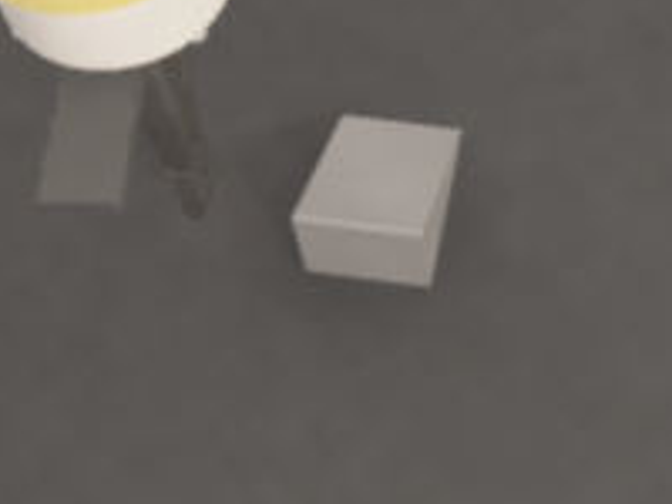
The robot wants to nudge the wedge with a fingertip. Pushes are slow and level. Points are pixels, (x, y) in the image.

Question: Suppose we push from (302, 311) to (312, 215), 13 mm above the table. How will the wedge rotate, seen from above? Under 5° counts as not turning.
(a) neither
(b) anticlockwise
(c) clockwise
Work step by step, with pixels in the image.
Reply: In the image, it goes mostly up.
The center of mass is at (377, 204).
The push's line passes left of the center of mass.
Pushing up, left of the center of mass, turns it clockwise.
Answer: c
